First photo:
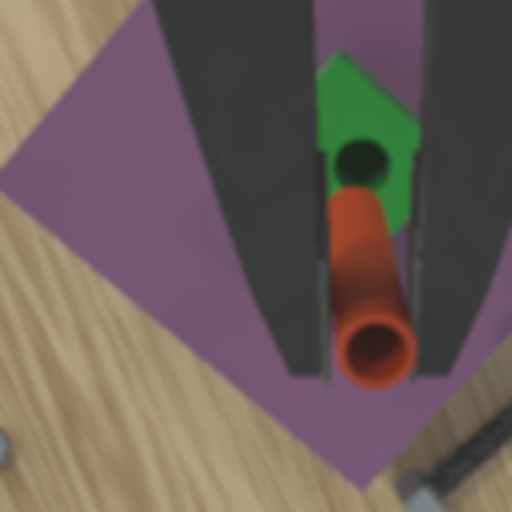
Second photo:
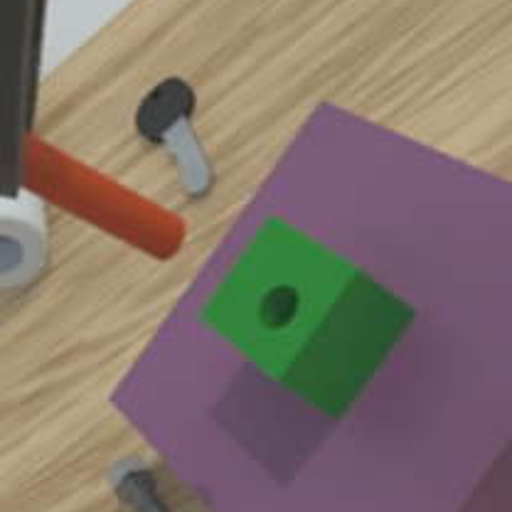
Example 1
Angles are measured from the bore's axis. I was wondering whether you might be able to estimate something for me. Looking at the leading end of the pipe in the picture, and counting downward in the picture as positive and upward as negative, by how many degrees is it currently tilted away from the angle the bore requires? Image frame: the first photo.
-4°
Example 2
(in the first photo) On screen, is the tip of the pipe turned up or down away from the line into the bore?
up
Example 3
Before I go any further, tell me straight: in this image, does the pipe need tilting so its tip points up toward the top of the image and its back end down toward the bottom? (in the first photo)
No
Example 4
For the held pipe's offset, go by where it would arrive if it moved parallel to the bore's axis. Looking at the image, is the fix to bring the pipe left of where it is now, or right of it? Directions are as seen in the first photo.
The fix is to bring it right.
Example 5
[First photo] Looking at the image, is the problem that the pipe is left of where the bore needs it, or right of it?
It's left of it.
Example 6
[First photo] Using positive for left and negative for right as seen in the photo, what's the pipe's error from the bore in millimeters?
+1 mm
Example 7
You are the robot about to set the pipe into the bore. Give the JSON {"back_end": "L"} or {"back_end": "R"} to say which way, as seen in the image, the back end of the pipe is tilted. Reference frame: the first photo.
{"back_end": "R"}
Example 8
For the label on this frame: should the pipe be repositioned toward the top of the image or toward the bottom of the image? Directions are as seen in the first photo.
Top
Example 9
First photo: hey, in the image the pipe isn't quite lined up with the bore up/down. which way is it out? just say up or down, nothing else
down
